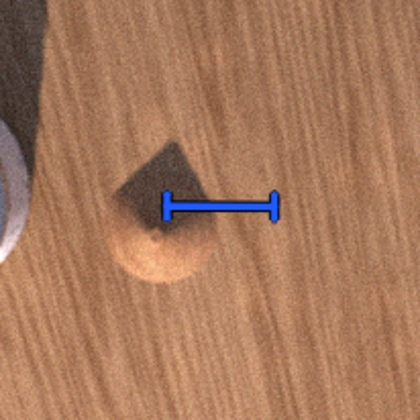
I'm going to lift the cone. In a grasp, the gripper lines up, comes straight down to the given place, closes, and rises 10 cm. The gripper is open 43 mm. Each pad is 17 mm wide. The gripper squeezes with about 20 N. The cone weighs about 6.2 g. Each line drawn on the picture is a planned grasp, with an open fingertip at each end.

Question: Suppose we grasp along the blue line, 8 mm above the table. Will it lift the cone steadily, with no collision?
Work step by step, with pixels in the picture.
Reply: Open fingertips: (167, 206) and (274, 206)
Way in: a finger hits the cone at (156, 227).
Answer: No
